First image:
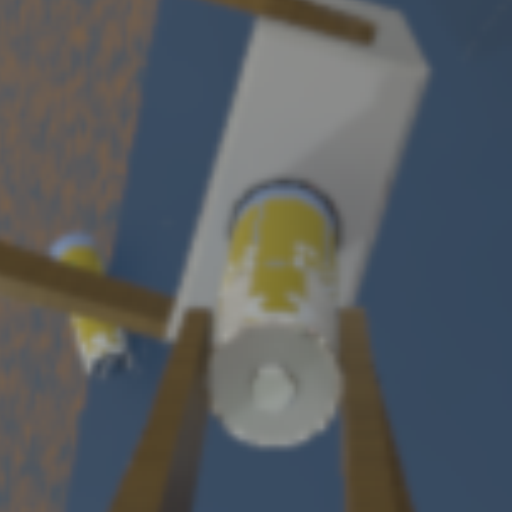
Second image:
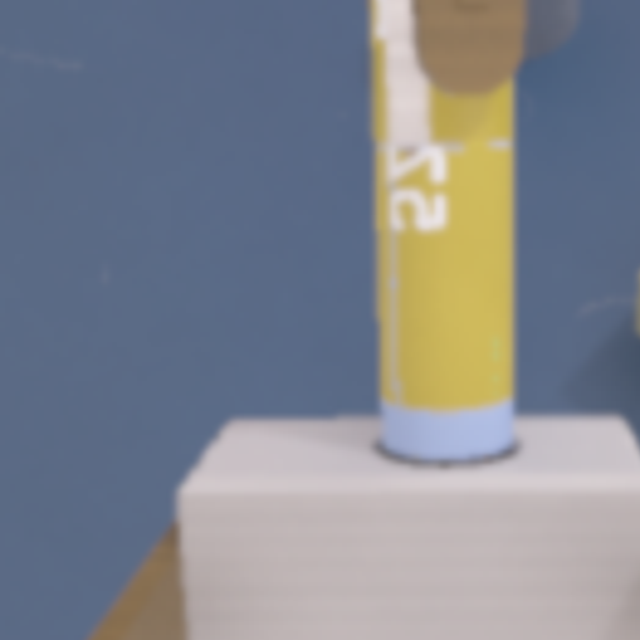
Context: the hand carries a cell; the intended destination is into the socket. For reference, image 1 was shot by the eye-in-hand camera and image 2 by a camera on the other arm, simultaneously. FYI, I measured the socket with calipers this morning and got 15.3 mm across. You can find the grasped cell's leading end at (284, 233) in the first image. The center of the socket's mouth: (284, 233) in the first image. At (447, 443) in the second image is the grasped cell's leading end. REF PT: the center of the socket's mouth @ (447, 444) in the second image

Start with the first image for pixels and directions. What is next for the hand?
It's lined up and straight, so push it straight in.
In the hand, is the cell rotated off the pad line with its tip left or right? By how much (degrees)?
0°
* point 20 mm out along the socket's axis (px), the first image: (280, 282)
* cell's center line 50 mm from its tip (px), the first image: (272, 384)
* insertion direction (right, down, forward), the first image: [0.06, -0.28, 0.96]
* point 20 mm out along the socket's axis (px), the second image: (445, 264)
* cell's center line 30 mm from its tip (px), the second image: (444, 167)
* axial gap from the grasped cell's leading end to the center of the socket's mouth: 0.2 mm
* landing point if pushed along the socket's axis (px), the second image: (447, 444)
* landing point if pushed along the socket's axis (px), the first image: (284, 233)
